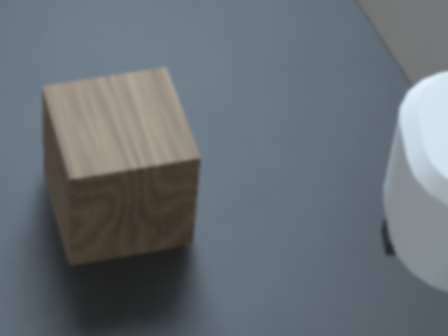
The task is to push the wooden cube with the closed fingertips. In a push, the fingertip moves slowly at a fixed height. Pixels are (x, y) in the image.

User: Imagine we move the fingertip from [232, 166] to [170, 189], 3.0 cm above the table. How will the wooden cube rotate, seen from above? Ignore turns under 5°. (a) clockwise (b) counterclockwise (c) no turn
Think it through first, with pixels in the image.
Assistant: In the image, it goes mostly left.
The center of mass is at [118, 165]. Projected to the push's height, it's at [118, 159].
The push's line passes below the center of mass.
Pushing left, below the center of mass, turns it clockwise.
Answer: a
